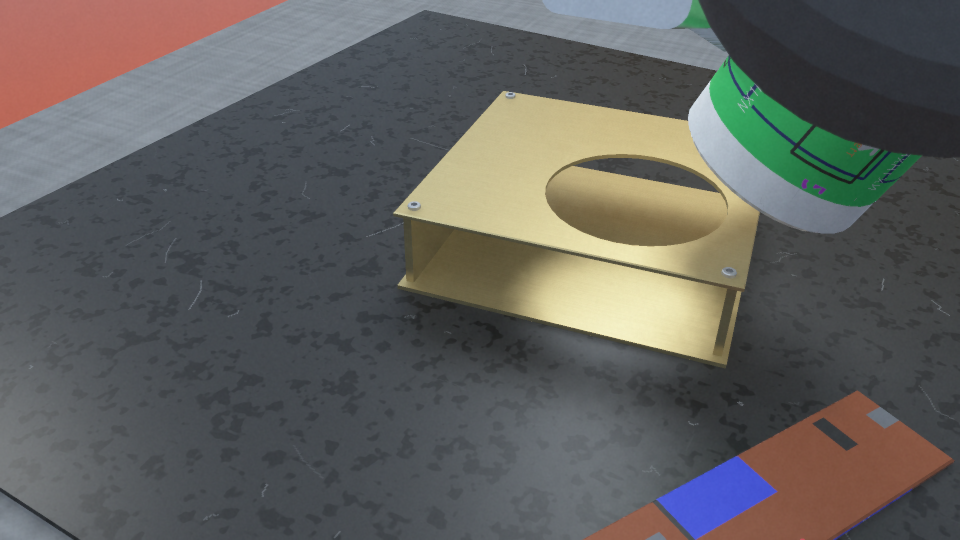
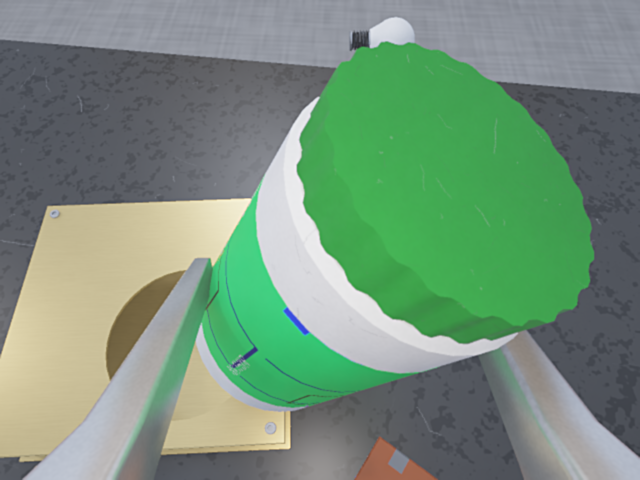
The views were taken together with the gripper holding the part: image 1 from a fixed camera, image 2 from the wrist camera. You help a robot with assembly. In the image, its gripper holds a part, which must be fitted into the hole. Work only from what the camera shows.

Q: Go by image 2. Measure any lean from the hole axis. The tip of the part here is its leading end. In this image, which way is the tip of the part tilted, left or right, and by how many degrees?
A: Left, 25 degrees
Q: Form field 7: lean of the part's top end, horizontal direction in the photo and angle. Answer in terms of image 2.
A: Right, 25°
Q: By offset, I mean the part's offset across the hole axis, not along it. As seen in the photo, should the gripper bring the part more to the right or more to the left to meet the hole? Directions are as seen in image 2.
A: It should bring it more to the left.
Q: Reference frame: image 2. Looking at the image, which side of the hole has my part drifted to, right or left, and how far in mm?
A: Right, 41.9 mm
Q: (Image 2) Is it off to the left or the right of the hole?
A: right
